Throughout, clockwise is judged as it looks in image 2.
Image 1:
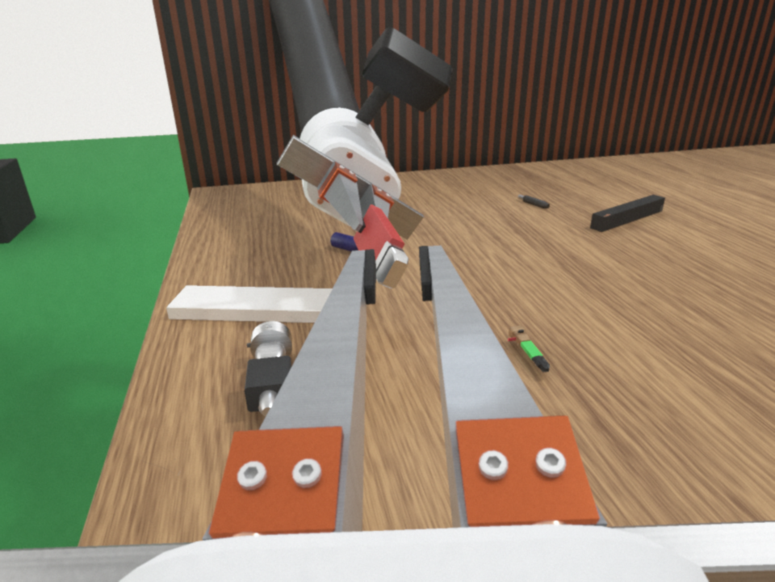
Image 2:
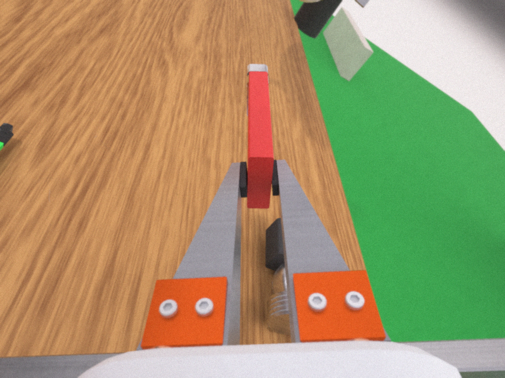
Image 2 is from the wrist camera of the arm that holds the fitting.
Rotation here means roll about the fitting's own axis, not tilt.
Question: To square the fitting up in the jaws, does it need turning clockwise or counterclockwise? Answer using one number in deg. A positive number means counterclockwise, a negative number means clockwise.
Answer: 6

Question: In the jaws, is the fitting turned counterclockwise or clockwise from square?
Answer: Clockwise
